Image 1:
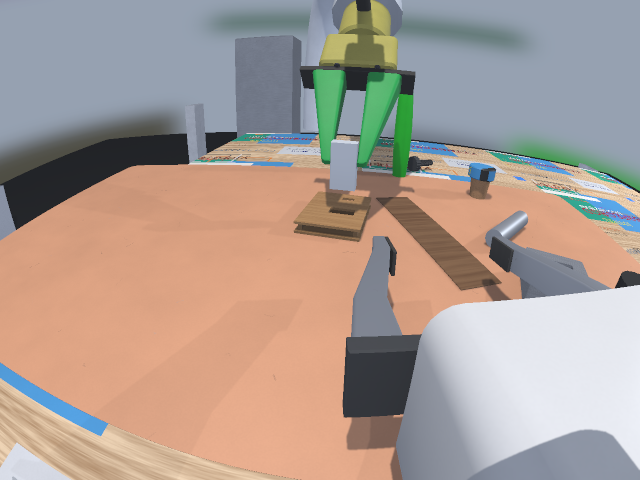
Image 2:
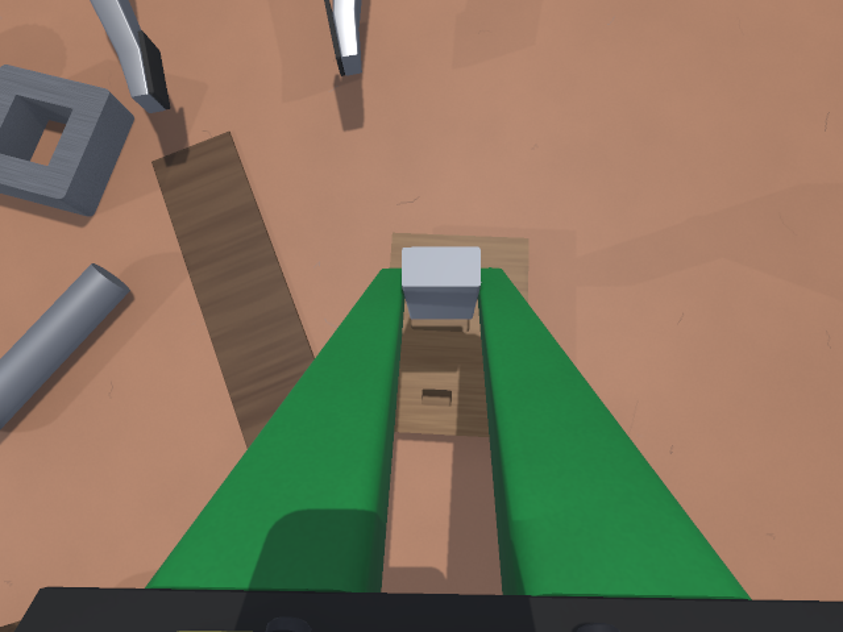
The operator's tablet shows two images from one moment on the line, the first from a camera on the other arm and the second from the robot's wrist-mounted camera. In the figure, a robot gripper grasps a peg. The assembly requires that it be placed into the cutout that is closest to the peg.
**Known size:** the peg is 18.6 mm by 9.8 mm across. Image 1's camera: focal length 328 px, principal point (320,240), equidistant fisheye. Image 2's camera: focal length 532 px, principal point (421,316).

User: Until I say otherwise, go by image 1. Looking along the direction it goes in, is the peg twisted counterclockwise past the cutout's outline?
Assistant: Yes.

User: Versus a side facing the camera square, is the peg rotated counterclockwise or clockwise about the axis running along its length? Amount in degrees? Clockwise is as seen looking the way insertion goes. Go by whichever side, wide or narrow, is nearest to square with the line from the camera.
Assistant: 7 degrees clockwise

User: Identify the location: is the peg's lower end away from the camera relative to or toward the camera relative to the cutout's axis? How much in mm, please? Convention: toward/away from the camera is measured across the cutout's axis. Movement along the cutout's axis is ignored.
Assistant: 0 mm

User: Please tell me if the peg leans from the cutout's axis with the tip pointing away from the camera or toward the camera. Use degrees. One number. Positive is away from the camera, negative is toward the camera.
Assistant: 2

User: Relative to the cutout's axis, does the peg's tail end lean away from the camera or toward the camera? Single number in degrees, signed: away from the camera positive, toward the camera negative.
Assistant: -2

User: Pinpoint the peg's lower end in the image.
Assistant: (342,187)

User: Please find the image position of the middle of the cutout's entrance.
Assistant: (341,211)

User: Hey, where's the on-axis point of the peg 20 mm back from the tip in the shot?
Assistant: (344,161)

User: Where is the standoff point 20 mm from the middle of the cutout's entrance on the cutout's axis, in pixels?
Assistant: (343,186)

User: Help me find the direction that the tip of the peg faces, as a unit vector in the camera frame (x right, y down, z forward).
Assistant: [-0.02, 0.87, 0.49]

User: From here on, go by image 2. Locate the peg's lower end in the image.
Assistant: (441,303)

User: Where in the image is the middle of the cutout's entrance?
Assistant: (440,315)

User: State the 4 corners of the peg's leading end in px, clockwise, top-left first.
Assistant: (410,287), (472,287), (472,319), (410,319)

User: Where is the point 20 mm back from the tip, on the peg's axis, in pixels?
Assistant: (441,284)

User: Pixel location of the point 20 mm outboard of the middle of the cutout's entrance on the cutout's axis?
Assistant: (440,302)

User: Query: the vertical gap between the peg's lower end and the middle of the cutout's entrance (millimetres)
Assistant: 19

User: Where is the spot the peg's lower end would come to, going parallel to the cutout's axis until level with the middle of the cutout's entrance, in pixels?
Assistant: (441,315)

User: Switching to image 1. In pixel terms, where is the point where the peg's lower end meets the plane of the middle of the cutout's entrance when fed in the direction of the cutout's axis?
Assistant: (341,211)

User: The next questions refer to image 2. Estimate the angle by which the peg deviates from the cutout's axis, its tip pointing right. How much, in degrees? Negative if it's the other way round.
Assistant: 0
